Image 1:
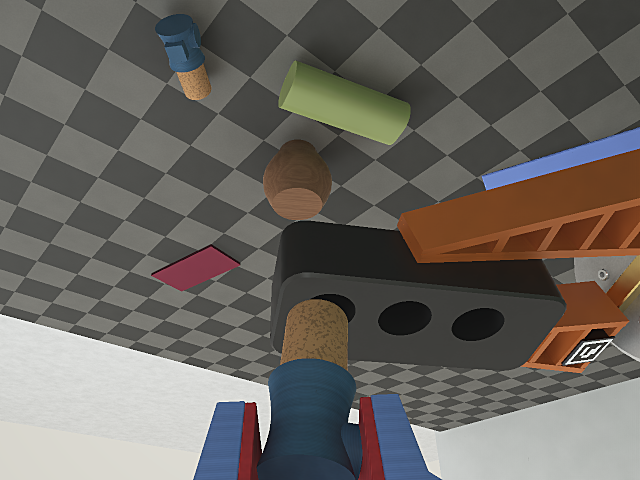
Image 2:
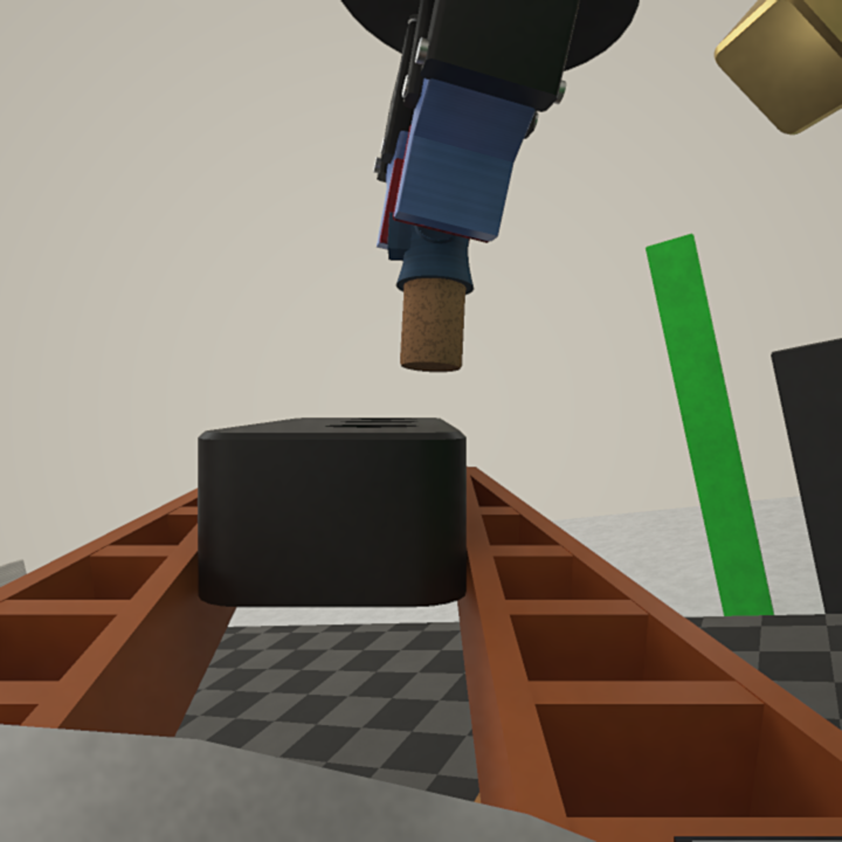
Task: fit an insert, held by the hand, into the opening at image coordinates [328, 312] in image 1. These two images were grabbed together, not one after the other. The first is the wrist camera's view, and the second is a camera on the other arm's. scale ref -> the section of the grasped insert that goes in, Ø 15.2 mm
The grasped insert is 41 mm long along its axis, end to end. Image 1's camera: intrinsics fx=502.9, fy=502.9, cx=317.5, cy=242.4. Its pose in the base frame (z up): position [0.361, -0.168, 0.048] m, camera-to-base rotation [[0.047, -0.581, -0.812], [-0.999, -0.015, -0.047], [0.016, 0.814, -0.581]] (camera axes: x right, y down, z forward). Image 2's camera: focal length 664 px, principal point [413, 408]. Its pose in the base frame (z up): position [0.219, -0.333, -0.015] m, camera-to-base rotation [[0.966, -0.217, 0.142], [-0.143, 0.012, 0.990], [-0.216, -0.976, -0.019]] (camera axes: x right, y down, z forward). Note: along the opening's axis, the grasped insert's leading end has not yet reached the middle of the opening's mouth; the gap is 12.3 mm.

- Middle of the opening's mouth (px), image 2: [384, 418]
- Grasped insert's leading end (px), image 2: [430, 367]
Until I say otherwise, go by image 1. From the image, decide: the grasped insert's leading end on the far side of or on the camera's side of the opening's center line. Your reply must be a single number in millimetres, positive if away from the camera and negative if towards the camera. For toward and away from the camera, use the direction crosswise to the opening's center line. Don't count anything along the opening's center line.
-12.0
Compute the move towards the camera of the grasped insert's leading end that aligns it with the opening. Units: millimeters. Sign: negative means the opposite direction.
-12.0
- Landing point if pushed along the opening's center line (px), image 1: [315, 283]
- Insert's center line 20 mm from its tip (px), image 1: [312, 387]
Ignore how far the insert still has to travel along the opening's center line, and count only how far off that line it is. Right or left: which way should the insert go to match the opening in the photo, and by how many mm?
Right, 3.0 mm
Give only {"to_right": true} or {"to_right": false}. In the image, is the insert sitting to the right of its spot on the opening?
{"to_right": false}
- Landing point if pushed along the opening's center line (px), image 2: [430, 418]
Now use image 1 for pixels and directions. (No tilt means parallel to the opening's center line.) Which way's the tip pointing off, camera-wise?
Away from the camera.
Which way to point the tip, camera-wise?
Toward the camera.
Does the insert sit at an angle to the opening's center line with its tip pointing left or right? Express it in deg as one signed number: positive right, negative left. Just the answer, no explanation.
6
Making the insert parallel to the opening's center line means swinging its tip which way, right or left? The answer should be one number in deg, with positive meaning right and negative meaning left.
-6
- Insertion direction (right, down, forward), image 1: [-0.05, -0.67, 0.74]
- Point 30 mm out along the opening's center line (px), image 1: [336, 409]
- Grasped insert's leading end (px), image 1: [317, 320]
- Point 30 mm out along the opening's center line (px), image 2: [384, 289]
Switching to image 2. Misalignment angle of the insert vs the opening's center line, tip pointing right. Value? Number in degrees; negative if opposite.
-3
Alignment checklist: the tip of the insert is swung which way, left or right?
left
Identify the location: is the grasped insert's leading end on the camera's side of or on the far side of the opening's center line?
Far side
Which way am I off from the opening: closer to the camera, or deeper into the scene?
Deeper into the scene.
